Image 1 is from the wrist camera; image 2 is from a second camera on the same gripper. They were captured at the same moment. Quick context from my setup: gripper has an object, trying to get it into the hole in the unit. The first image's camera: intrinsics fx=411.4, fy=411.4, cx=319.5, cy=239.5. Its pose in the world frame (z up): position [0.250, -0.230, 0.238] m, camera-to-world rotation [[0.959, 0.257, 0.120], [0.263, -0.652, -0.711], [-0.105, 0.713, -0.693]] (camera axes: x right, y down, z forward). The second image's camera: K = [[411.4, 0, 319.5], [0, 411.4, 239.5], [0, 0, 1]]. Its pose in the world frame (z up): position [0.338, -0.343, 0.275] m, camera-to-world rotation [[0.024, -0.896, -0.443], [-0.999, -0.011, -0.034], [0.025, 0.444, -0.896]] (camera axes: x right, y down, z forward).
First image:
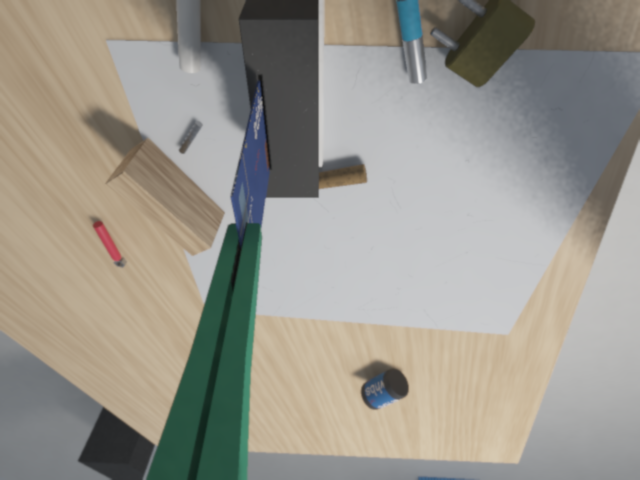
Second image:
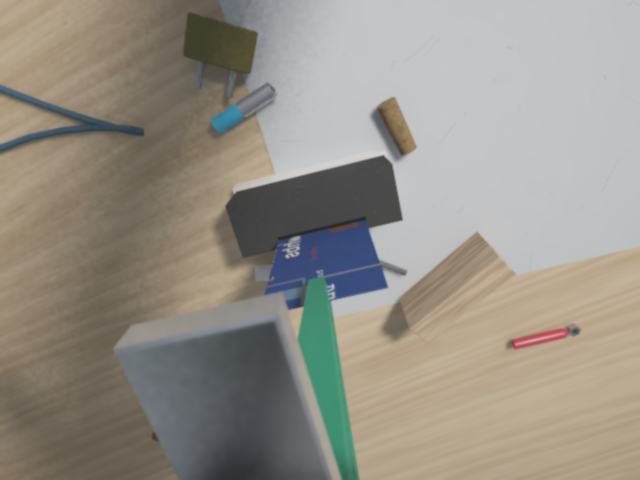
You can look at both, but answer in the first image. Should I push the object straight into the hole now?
Yes. It's lined up and straight, so slide it straight in.
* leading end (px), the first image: [264, 130]
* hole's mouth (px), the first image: [264, 126]
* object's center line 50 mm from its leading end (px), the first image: [253, 191]
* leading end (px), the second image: [321, 231]
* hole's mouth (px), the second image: [321, 229]
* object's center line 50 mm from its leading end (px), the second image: [322, 265]
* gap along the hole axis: 3.7 mm
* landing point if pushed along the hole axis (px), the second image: [321, 229]
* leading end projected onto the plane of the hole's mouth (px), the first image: [264, 126]
